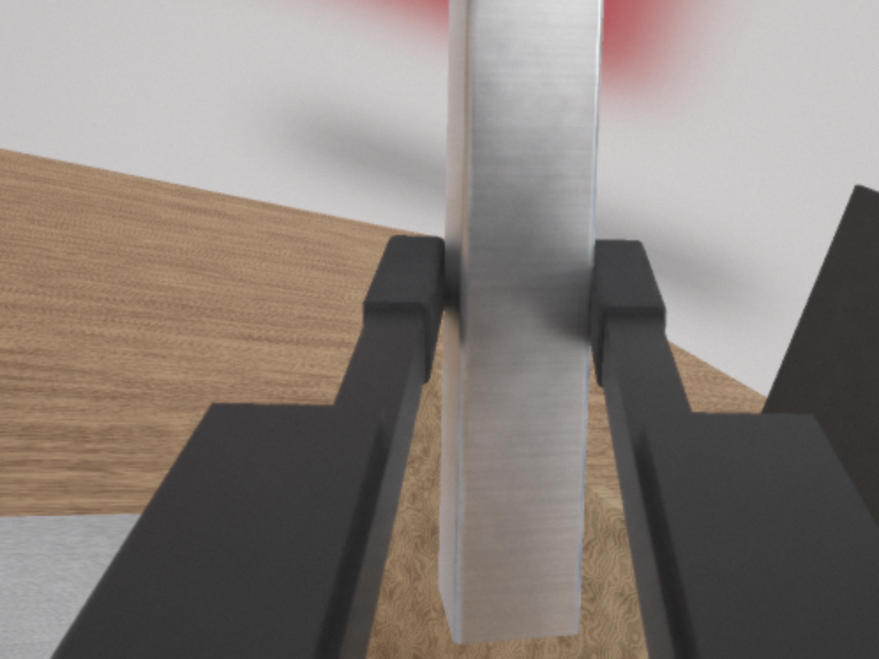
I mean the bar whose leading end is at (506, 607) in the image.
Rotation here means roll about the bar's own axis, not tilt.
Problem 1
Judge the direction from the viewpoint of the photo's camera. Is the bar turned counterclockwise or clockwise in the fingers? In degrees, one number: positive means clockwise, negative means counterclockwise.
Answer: -12

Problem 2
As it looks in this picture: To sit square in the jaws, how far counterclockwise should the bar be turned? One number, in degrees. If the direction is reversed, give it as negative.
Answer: -12
